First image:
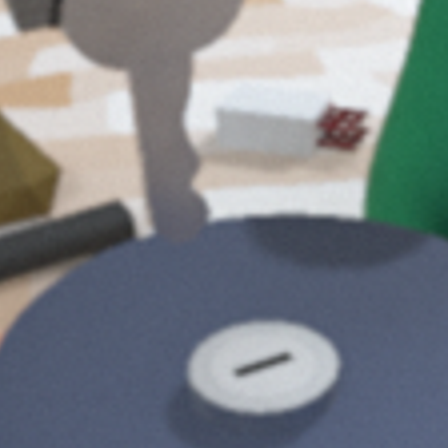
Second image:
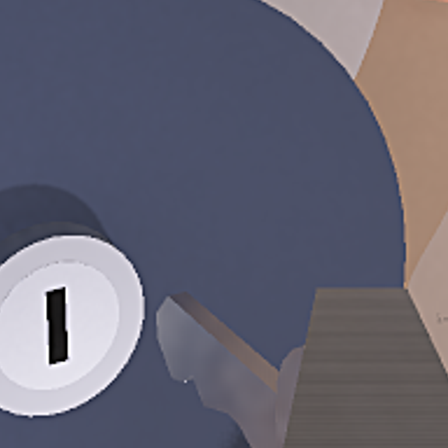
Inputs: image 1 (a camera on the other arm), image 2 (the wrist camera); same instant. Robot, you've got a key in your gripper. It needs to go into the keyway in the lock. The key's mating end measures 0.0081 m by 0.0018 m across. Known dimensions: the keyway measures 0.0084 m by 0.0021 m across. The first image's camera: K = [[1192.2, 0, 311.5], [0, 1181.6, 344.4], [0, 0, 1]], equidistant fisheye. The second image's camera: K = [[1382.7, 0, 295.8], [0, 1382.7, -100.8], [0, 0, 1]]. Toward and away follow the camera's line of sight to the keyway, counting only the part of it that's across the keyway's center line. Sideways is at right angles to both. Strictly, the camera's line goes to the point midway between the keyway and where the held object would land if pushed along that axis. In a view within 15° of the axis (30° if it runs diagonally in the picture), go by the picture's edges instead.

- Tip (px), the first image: [182, 238]
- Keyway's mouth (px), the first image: [263, 364]
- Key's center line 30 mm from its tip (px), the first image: [155, 15]
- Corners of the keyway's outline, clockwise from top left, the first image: [231, 369], [287, 351], [294, 359], [238, 378]
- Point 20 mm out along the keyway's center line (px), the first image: [255, 237]
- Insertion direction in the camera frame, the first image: [0.02, 0.81, 0.59]
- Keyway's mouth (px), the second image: [57, 325]
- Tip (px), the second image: [165, 323]
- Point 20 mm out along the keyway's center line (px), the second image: [130, 413]
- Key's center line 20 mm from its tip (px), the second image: [264, 416]
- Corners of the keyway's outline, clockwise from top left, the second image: [45, 291], [65, 286], [68, 360], [49, 365]
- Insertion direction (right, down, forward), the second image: [-0.49, -0.14, 0.86]
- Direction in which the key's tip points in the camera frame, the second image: [-0.48, -0.11, 0.87]
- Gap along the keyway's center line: 20.5 mm
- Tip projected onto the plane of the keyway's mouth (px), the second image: [86, 244]
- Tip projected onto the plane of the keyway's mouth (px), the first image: [195, 368]
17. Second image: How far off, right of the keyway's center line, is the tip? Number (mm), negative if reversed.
7.8
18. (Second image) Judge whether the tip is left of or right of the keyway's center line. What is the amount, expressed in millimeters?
Right, 7.8 mm
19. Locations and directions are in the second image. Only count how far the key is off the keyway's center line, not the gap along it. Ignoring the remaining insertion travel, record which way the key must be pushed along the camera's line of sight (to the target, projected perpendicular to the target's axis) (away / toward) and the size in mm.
Away, 4.7 mm
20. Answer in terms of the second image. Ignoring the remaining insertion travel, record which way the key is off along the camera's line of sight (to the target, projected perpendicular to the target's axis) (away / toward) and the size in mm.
Toward, 4.7 mm
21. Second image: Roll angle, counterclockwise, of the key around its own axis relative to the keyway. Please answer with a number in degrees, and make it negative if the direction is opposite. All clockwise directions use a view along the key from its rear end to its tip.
0
